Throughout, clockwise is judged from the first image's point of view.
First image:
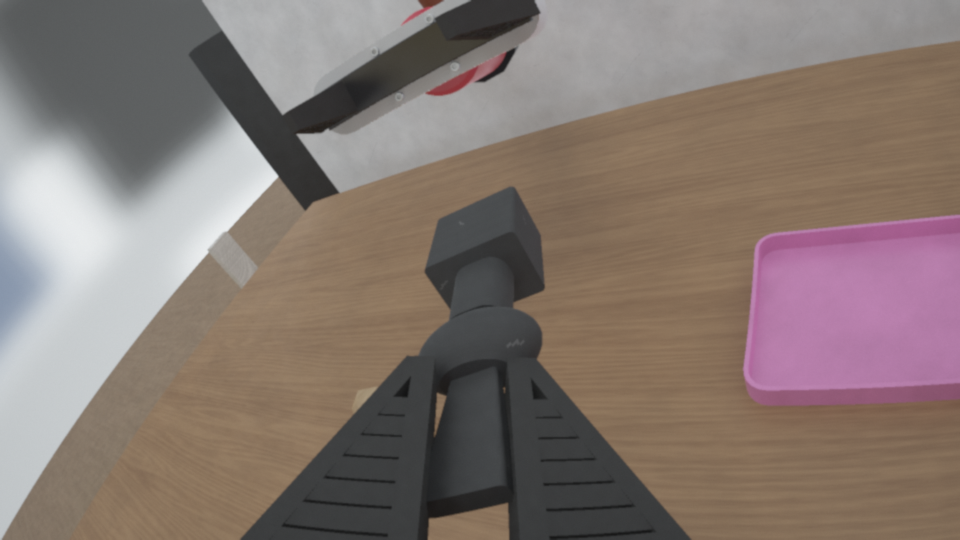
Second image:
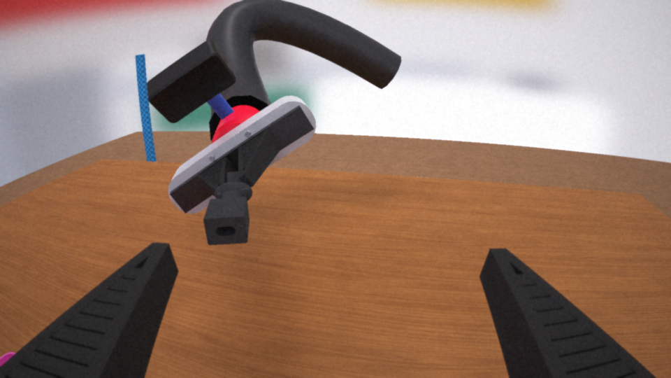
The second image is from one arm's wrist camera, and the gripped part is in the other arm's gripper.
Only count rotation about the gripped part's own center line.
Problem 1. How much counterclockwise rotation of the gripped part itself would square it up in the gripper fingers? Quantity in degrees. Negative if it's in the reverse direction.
-29.5
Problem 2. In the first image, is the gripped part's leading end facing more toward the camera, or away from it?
away
